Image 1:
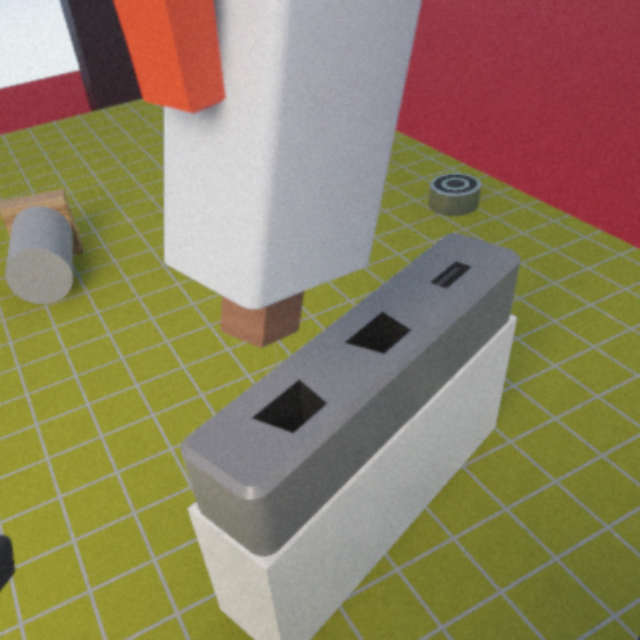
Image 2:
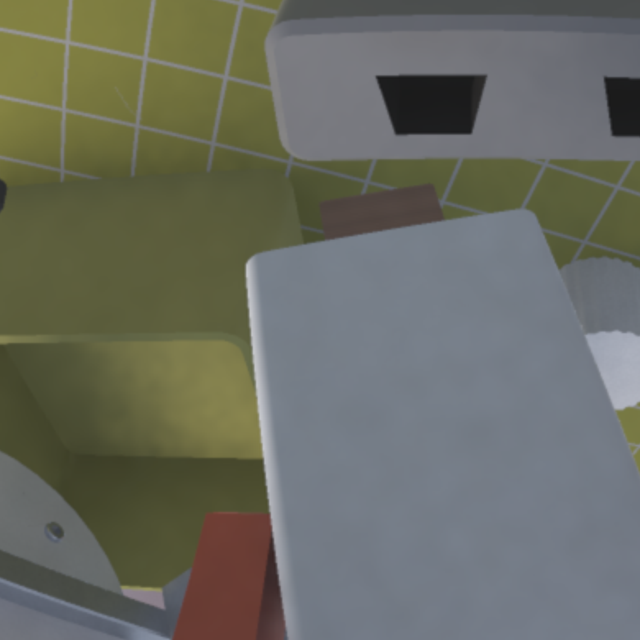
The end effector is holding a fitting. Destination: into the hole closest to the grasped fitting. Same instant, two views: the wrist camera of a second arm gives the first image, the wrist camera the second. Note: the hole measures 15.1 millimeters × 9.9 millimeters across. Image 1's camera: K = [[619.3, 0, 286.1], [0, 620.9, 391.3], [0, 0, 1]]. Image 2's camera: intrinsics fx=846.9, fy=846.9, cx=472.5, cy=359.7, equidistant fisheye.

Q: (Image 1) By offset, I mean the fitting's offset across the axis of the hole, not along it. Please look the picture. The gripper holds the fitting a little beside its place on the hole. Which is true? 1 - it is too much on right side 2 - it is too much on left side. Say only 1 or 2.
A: 2
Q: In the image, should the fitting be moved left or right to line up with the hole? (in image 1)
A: Right
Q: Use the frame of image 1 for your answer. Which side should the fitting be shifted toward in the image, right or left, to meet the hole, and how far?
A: Right, 4 mm
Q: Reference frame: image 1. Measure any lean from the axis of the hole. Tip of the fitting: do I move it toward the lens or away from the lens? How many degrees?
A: Away from the lens, 7°
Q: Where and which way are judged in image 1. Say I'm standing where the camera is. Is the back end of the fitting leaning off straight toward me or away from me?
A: Away
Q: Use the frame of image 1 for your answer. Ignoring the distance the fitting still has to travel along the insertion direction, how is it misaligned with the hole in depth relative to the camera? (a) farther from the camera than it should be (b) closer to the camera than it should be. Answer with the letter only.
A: b
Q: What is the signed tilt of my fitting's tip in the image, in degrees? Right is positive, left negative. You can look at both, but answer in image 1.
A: -12°
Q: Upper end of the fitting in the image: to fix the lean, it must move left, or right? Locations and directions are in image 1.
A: left
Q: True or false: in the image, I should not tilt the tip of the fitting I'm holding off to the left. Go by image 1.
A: True
